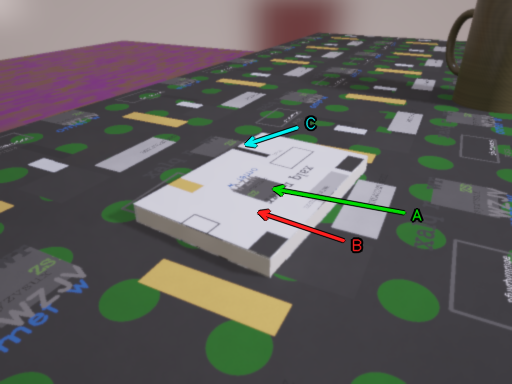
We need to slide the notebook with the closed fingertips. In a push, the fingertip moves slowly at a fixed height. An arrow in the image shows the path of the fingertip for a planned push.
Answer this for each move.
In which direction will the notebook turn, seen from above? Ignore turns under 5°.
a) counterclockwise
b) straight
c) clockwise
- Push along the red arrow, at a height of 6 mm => c
